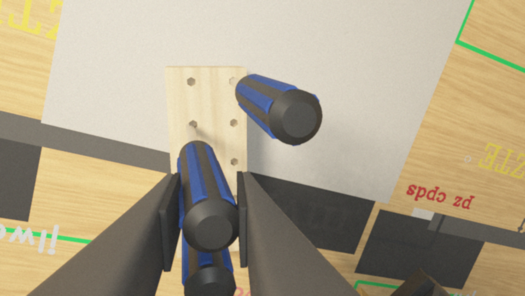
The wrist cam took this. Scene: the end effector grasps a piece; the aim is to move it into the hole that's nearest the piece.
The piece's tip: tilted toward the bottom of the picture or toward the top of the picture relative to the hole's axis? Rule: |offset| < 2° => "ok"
ok

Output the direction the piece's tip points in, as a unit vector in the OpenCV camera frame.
[-0.25, -0.26, 0.93]

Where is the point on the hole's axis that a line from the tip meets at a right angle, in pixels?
(193,124)

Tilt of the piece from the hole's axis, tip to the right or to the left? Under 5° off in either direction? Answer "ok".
ok

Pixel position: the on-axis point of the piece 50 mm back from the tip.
(194,148)

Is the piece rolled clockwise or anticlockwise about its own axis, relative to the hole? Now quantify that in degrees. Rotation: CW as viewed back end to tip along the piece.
Unclear from this view: probably between 4.0° anticlockwise and 32.0° anticlockwise. I'd look again from closer, or from another side.

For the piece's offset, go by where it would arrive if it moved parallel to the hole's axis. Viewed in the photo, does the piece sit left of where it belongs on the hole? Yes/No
Yes

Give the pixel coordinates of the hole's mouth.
(193,124)

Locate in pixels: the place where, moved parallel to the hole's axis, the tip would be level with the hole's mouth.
(189,126)

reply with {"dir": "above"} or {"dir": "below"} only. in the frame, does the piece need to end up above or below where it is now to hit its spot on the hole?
{"dir": "above"}

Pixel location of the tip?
(189,126)

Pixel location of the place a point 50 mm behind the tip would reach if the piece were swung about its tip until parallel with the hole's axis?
(192,148)
